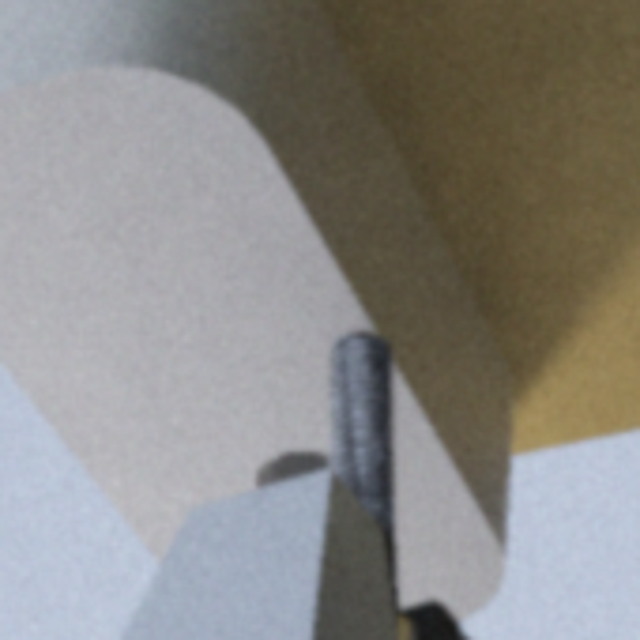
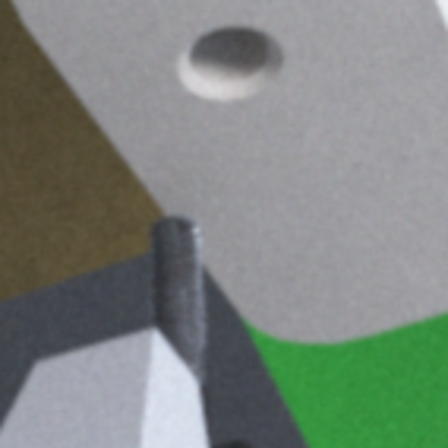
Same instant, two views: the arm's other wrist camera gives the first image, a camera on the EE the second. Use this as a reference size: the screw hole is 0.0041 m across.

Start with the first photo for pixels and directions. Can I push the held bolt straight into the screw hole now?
No. Tilt the held bolt's back end 5° left and 3° toward the camera, pivoting on its tip. Shift the held bolt 1.9 mm left and 12.0 mm away from the camera. Then push it straight in.
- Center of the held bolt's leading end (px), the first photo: (361, 349)
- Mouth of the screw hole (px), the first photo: (307, 484)
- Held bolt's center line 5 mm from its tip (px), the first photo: (362, 434)
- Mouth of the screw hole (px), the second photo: (230, 64)
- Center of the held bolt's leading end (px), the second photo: (175, 229)
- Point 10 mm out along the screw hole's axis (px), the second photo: (252, 225)
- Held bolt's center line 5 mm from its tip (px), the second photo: (176, 301)
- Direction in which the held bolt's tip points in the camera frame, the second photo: [-0.01, -0.86, 0.51]
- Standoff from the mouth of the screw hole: 1.2 mm
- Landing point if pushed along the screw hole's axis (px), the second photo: (173, 211)
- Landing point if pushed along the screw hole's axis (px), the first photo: (363, 329)
